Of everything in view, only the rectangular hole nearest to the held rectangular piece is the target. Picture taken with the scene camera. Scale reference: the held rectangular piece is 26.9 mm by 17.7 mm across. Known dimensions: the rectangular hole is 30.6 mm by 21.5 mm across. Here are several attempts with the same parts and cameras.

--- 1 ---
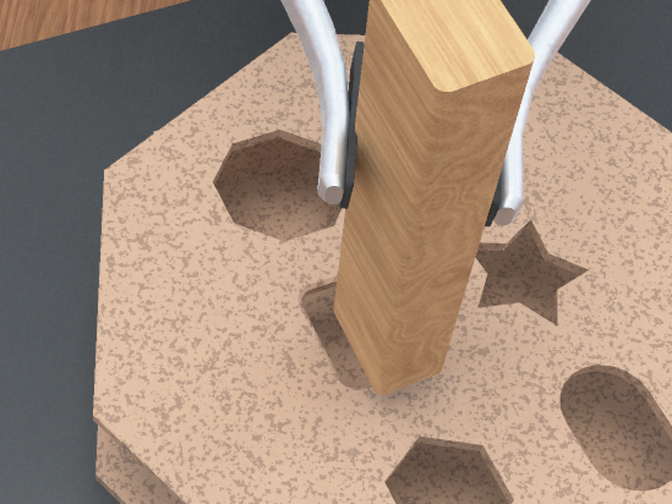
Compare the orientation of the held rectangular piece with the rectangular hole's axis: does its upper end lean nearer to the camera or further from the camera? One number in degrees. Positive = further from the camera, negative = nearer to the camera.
-4

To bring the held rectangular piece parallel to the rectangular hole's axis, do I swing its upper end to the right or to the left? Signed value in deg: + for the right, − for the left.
4

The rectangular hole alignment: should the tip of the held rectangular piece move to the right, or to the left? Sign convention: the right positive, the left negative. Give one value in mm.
-7.0

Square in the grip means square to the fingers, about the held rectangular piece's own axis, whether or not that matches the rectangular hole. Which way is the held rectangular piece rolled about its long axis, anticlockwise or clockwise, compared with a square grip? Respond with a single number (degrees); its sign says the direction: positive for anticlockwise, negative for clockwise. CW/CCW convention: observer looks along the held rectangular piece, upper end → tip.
29

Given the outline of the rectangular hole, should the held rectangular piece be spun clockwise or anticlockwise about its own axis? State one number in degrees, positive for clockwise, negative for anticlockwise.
-1

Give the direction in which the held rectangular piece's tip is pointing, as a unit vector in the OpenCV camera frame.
[0.04, 0.44, 0.90]

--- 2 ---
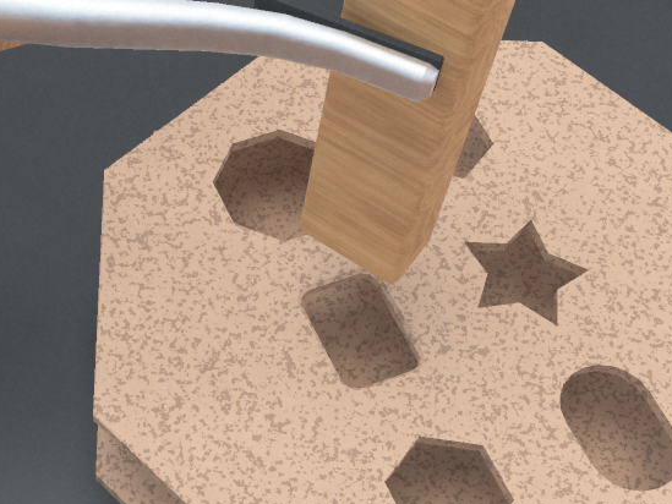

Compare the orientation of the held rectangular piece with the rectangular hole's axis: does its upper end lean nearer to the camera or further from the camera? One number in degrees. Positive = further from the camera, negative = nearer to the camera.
0

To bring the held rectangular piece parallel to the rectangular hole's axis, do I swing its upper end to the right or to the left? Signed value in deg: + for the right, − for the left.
0

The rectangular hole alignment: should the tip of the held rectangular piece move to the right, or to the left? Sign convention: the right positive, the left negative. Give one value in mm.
5.7

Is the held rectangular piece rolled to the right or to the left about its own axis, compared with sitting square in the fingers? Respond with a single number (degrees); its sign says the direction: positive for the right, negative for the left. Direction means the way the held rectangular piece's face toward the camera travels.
-11

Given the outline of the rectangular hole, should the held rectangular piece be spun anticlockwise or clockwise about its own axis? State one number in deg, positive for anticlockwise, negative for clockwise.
-32

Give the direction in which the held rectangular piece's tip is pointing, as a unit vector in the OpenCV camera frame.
[-0.04, 0.48, 0.88]
